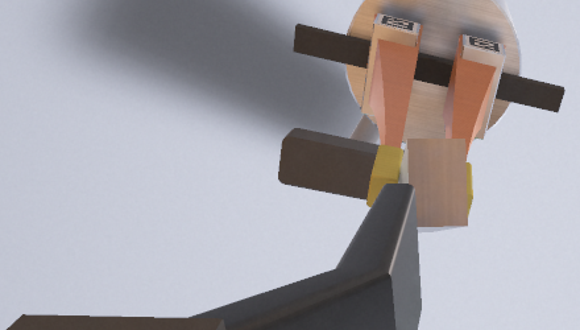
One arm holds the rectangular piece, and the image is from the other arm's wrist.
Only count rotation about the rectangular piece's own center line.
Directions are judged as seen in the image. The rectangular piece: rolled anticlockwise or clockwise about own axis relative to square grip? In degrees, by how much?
anticlockwise, 12°
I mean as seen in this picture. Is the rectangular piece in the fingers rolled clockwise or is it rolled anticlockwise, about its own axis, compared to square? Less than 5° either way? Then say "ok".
anticlockwise
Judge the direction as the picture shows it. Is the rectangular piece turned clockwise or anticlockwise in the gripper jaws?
anticlockwise
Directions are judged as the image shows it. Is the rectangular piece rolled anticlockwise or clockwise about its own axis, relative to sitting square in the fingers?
anticlockwise
